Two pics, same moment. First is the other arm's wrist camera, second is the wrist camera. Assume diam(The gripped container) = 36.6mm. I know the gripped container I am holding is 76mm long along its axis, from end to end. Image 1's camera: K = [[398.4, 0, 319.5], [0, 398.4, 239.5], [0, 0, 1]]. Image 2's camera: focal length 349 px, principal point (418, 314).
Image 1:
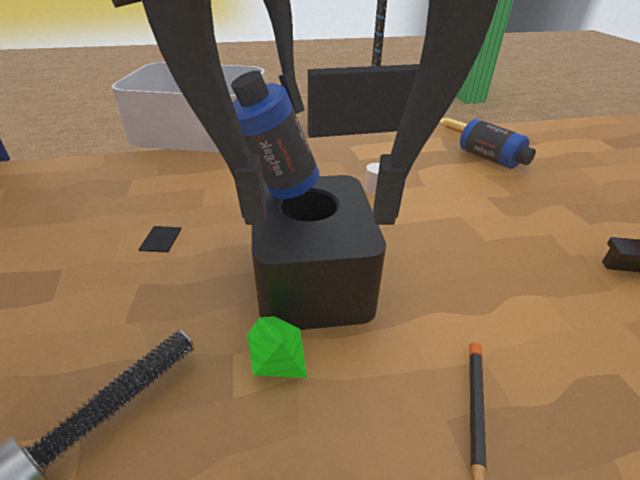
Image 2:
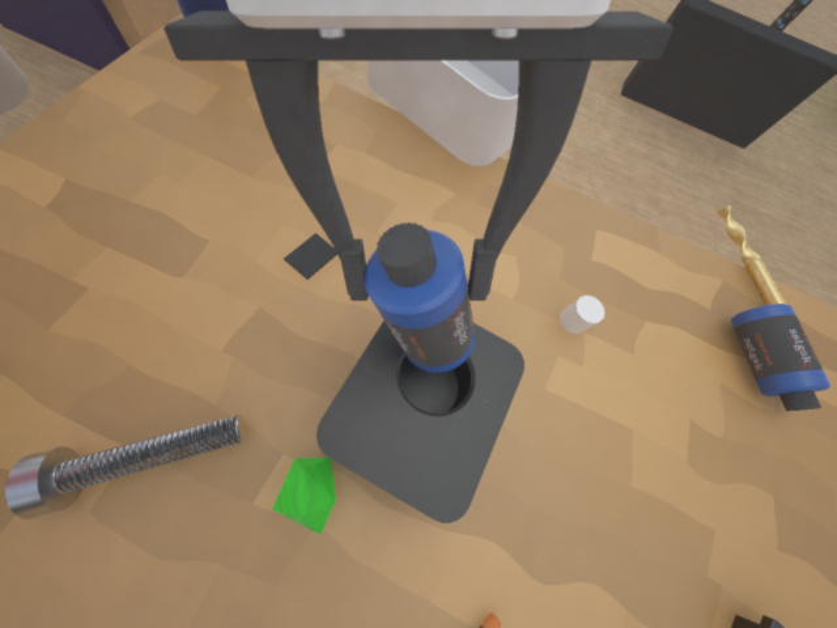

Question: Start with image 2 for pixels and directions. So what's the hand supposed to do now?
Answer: Swing the gripped container's top 20° right and 6° down in the image, pivoting on its leading end. Shift the gripped container 16.5 mm down in the image. Then slide it straight in.
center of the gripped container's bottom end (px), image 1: (295, 182)
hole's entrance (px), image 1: (309, 203)
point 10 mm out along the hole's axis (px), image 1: (308, 190)
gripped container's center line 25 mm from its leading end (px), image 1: (281, 153)
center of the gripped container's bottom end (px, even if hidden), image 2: (439, 339)
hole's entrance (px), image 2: (436, 374)
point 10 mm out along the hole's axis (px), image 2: (440, 370)
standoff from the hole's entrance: 8.4 mm
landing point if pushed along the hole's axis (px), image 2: (435, 344)
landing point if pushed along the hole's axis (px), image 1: (295, 193)

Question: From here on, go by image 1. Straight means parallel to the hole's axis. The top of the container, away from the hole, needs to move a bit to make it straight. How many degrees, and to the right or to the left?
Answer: 20° to the right

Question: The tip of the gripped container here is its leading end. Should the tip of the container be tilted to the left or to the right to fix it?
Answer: The tip should be tilted to the left.
